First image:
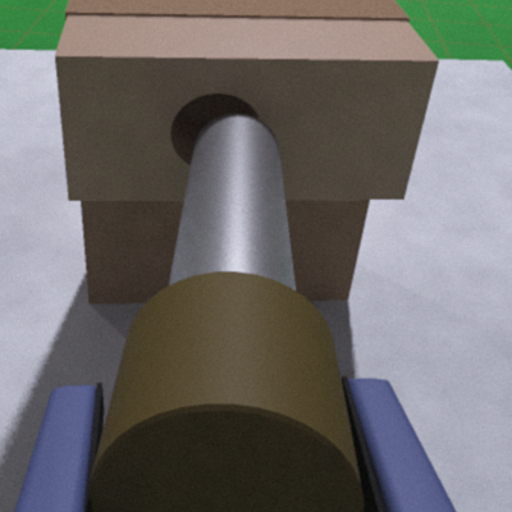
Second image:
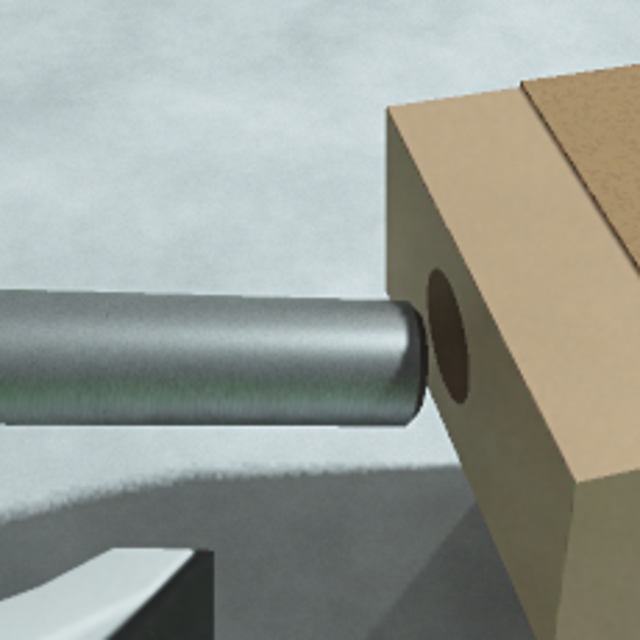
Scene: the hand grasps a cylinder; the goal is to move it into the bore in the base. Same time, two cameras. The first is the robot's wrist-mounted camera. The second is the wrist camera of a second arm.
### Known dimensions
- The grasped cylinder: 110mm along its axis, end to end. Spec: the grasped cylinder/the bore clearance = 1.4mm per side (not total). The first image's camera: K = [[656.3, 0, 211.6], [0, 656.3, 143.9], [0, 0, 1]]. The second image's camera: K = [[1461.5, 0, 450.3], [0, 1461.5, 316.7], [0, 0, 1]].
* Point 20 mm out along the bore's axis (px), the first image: (221, 174)
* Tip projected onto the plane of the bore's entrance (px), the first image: (233, 135)
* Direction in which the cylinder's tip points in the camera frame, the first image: [0.05, -0.39, 0.92]
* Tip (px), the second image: (414, 363)
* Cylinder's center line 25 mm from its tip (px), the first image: (235, 191)
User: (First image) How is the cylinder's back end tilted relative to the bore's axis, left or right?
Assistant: Left
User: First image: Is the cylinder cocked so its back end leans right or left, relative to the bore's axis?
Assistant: Left
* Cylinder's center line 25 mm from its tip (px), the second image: (280, 361)
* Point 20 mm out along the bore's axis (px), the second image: (344, 356)
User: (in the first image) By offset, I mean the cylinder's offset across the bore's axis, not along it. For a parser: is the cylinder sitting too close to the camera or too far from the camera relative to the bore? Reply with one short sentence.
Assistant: It is too far from the camera.
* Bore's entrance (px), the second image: (447, 336)
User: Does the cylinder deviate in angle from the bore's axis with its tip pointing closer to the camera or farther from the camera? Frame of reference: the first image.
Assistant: Farther
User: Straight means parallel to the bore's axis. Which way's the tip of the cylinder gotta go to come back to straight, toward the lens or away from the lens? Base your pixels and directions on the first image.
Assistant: Toward
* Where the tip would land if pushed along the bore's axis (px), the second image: (455, 355)
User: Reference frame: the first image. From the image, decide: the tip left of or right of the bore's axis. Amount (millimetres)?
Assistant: 4.9 mm right
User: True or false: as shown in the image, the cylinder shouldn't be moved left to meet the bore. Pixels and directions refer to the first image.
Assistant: False
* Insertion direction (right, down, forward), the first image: [-0.06, -0.54, 0.84]
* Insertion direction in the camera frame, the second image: [0.95, -0.18, 0.25]
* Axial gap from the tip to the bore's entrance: 7.9 mm
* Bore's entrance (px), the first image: (216, 133)
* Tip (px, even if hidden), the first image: (236, 150)
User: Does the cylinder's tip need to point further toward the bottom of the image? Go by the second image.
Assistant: No
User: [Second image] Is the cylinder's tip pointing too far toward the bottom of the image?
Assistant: Yes
